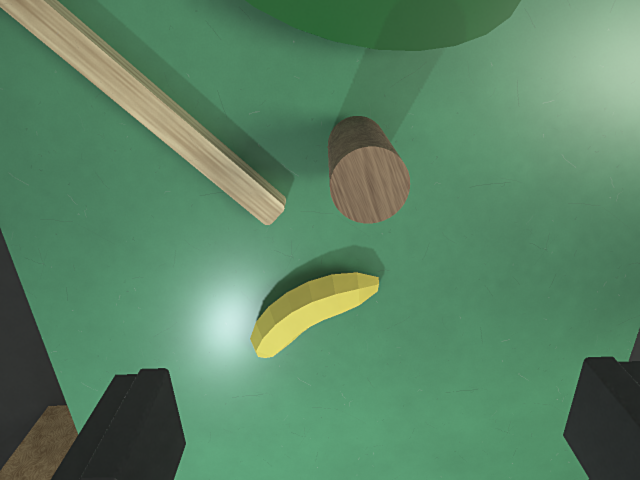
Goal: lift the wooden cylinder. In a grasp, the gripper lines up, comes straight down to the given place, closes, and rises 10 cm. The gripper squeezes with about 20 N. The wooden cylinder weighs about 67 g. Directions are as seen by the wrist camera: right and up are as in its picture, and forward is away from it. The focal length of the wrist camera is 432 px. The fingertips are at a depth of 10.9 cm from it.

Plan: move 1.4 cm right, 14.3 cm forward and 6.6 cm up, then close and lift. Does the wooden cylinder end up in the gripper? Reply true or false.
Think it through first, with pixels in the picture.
Open fingertips: (281, 200) and (451, 194)
Their height above the table: 5.6 cm
Way in: clear.
The fingers overlap it by 3.5 cm from their tips.
Width at the pads: 3.7 cm
Once gripped, the pads press on it about 15° from head-on.
Weight: about 67 g
Center of mass: (362, 162), 1.5 cm horizontally from the middle of where it's gripped
The pads can hold that.
Answer: true

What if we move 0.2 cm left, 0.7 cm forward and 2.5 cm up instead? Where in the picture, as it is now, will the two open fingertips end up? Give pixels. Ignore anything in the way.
(178, 305) and (548, 294)

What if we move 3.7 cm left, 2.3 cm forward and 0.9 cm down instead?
(83, 407) and (406, 399)

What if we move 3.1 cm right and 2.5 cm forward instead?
(304, 376) and (626, 368)
